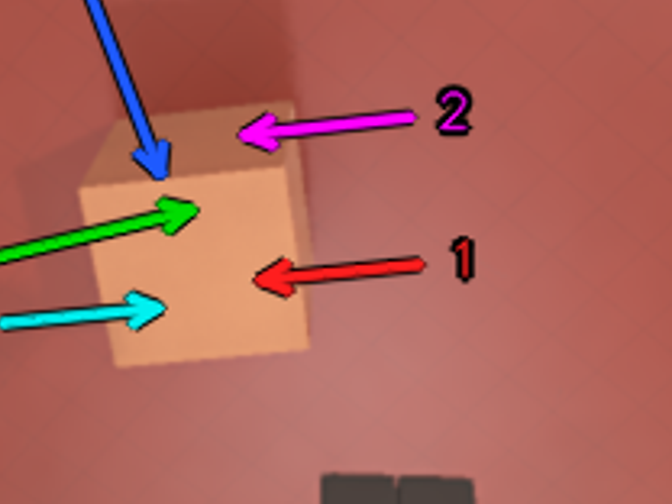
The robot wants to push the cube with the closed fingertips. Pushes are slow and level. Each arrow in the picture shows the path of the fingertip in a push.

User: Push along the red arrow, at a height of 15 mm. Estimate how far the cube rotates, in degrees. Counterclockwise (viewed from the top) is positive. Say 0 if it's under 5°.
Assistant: -33
